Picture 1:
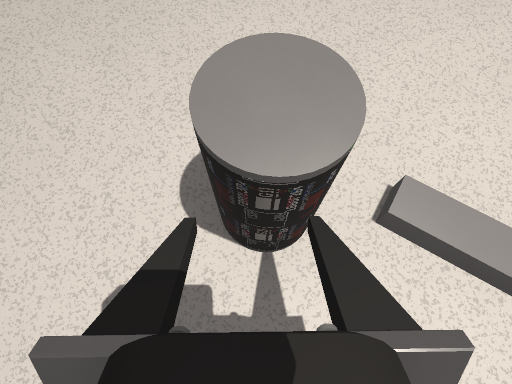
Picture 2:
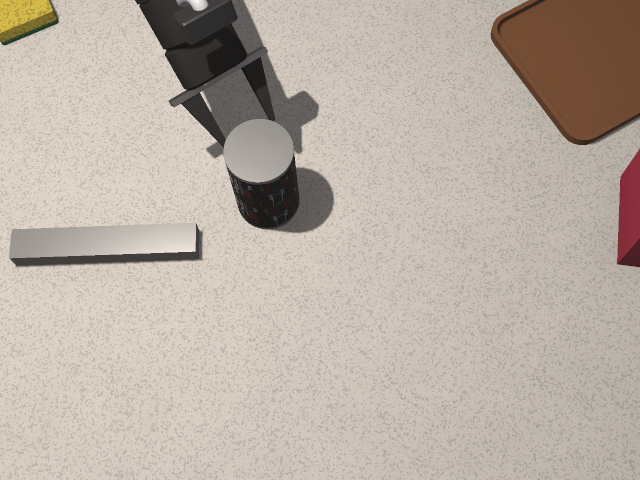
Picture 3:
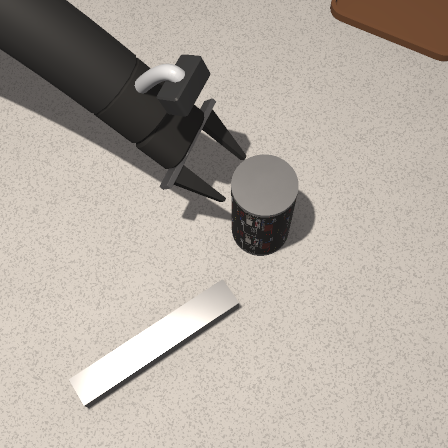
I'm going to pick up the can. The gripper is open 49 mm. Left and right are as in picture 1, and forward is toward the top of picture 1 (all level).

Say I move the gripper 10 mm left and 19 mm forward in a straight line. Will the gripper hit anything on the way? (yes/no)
yes
